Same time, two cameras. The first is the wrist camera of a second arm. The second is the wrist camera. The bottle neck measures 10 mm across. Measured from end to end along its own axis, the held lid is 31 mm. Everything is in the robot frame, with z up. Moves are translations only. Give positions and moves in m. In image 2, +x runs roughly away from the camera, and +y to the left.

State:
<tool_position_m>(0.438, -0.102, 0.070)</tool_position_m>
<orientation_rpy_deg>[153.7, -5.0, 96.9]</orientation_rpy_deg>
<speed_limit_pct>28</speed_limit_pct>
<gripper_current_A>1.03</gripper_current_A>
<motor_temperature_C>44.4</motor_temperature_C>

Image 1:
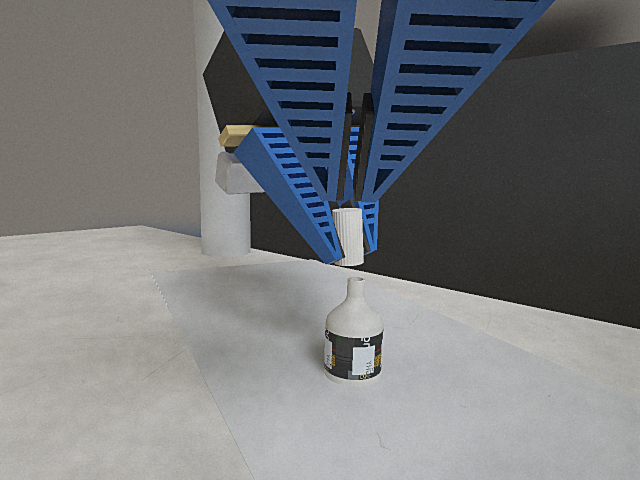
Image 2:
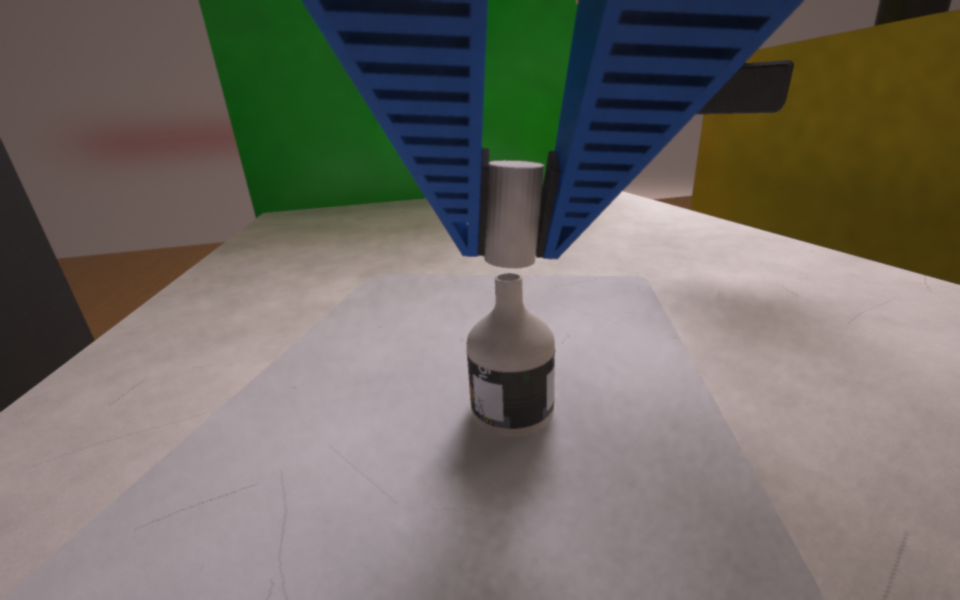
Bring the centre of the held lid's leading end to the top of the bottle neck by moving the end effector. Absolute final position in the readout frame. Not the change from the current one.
(0.444, -0.101, 0.061)
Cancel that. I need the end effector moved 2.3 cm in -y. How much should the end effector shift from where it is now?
(0.000, -0.023, 0.000)
